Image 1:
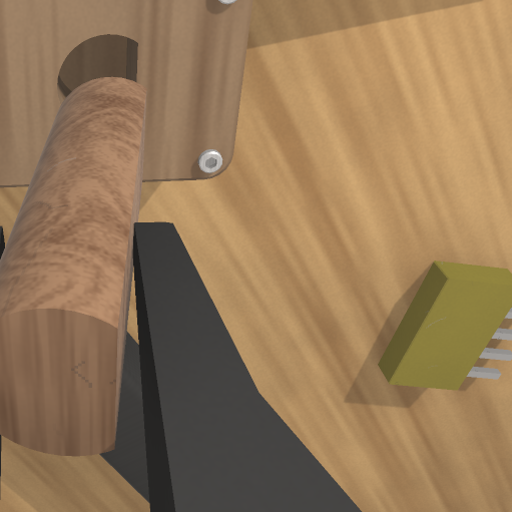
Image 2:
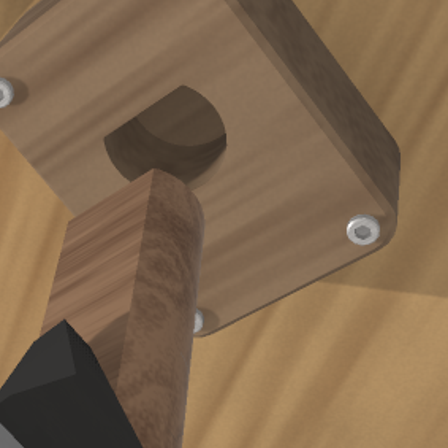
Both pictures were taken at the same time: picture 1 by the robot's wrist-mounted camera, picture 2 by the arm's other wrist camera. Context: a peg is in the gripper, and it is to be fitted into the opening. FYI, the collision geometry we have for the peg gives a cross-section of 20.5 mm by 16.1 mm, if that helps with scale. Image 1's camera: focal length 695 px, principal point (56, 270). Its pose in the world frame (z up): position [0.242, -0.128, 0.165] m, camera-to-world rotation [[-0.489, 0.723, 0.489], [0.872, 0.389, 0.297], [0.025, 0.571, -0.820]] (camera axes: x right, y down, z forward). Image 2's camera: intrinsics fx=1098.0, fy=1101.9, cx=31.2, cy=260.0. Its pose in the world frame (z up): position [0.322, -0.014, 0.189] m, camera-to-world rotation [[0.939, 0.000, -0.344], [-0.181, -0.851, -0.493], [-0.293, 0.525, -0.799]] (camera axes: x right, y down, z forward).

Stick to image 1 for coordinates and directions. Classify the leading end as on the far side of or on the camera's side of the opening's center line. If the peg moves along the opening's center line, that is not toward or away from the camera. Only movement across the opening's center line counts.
Camera's side
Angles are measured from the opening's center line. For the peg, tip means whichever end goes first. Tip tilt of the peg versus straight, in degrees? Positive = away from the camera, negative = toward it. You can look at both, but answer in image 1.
+3°
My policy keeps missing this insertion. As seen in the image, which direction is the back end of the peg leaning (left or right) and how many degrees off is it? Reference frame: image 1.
Left, 10 degrees
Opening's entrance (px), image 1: (107, 85)
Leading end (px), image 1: (111, 133)
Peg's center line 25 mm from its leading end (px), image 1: (97, 202)
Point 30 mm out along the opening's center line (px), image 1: (122, 147)
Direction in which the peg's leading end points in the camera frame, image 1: [0.15, -0.56, 0.81]
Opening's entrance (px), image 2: (164, 139)
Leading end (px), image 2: (135, 221)
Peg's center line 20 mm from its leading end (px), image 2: (119, 312)
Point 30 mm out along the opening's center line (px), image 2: (123, 230)
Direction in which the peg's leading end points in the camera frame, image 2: [0.18, -0.65, 0.74]
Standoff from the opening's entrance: 25 mm
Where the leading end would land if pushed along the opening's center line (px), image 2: (167, 146)
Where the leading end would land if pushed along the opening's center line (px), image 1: (100, 84)
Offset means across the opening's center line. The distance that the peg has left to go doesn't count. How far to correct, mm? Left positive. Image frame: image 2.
1 mm
